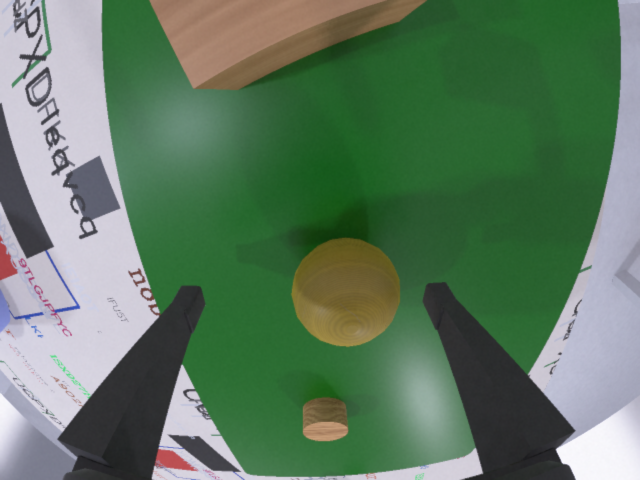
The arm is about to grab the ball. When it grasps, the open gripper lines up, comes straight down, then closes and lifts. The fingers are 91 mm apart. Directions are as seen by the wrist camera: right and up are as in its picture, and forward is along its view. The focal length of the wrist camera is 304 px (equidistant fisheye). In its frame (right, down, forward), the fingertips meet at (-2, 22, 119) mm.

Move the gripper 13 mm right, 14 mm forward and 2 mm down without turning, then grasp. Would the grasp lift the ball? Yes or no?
Yes

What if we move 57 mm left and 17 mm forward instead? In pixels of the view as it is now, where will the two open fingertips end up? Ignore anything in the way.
(120, 283) and (288, 287)

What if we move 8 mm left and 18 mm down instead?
(189, 334) and (403, 334)
